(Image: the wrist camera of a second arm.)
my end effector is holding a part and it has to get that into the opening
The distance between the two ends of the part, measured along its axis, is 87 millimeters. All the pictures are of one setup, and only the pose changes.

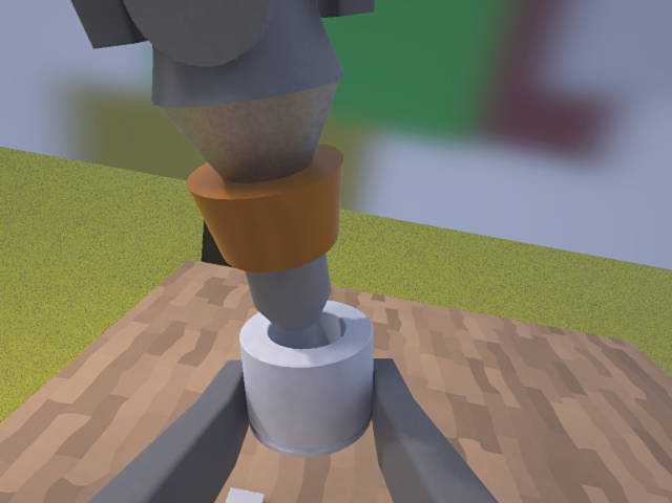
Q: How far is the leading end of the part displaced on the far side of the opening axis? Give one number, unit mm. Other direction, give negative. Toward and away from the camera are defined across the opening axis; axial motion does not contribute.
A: -0.2

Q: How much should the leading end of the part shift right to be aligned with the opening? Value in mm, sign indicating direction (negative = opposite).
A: 2.4

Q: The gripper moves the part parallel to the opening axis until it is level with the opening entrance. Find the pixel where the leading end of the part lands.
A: (297, 328)

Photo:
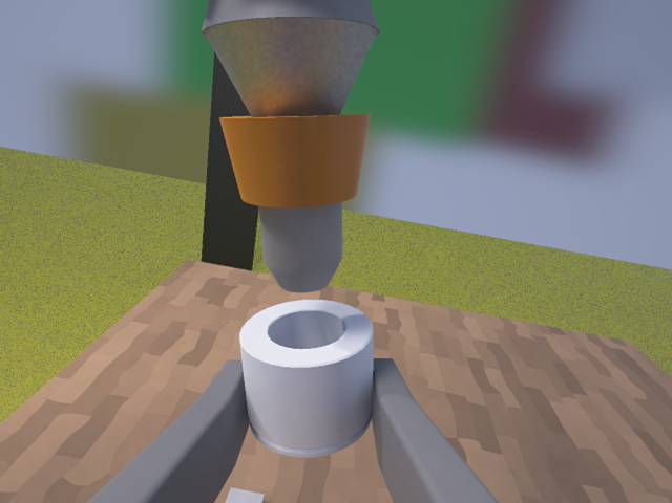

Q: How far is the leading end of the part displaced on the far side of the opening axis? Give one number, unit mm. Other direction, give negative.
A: 0.0

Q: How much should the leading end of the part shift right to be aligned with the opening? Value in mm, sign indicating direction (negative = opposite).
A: 0.0

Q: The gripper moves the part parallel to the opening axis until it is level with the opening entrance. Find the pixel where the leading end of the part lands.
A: (306, 327)

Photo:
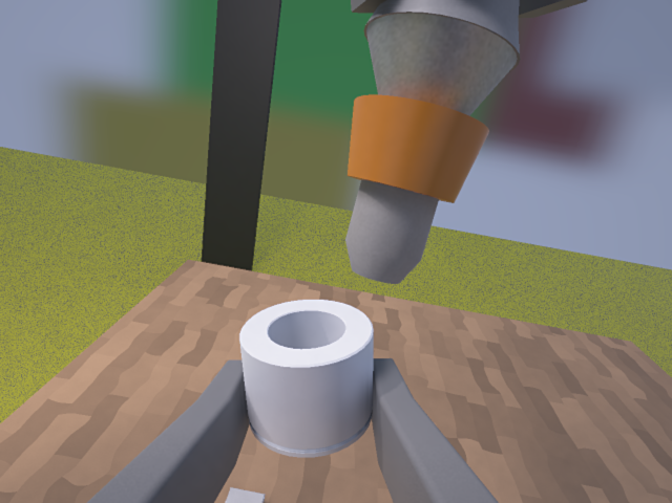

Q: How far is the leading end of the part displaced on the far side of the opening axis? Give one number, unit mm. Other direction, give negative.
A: 1.7

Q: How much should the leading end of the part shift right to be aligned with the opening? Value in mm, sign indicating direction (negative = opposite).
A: -17.2

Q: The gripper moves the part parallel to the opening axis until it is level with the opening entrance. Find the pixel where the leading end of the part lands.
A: (375, 322)
